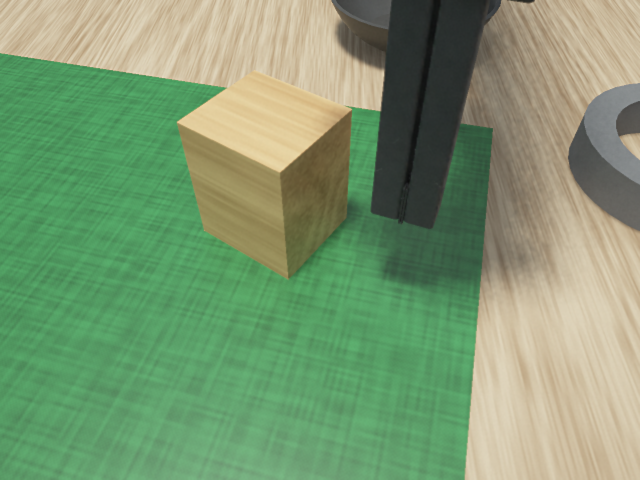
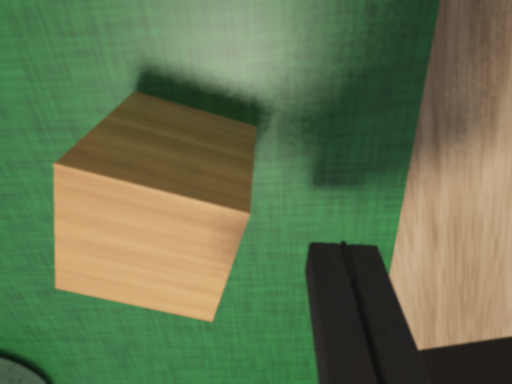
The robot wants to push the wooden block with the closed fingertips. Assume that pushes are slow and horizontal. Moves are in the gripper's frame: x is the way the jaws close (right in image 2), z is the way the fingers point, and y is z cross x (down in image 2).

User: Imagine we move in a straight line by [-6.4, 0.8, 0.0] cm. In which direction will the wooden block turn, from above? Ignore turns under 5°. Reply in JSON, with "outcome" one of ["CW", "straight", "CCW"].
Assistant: {"outcome": "CW"}
